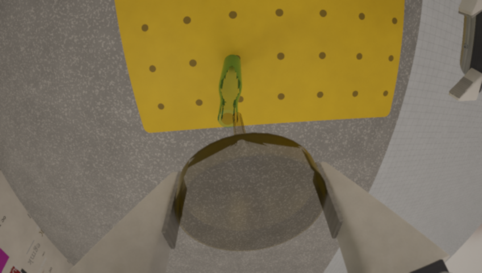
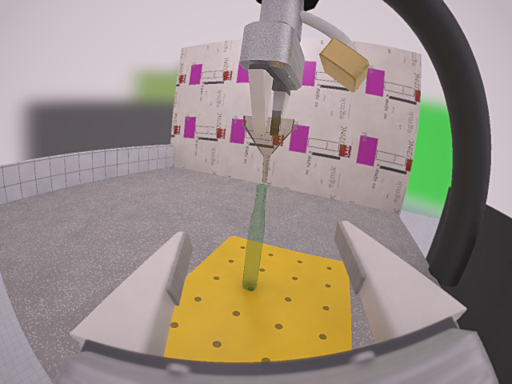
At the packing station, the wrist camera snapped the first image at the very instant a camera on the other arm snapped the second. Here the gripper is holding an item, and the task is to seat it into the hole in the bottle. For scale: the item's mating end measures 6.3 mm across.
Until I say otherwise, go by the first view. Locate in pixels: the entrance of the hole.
[227, 118]
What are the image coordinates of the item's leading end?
[237, 115]
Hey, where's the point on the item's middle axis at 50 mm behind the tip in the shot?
[246, 177]
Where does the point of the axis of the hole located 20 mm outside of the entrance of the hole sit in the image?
[226, 136]
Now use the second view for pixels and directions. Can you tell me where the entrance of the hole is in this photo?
[262, 184]
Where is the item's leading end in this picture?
[264, 182]
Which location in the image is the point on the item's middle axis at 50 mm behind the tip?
[267, 135]
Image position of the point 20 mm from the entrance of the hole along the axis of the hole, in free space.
[264, 166]
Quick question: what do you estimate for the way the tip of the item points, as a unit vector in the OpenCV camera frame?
[-0.06, 0.94, 0.34]
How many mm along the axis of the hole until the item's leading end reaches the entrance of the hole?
4.2 mm
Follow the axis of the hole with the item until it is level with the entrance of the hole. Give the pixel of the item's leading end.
[263, 186]
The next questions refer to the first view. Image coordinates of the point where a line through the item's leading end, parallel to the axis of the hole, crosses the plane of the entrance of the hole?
[237, 112]
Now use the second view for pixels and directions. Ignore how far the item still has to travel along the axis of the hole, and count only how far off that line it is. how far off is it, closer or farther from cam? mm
closer, 6.5 mm
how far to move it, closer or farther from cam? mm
farther, 6.5 mm
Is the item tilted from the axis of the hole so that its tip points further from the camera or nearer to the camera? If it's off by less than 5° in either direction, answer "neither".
neither
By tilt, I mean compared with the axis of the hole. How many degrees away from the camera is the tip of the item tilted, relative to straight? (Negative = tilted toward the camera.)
4°
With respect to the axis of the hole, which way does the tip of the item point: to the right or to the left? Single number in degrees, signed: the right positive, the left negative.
+3
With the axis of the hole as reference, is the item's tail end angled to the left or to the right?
left
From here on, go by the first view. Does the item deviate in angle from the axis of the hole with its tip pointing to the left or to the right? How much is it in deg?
left, 4°
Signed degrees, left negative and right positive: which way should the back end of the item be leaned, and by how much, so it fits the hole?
-4°
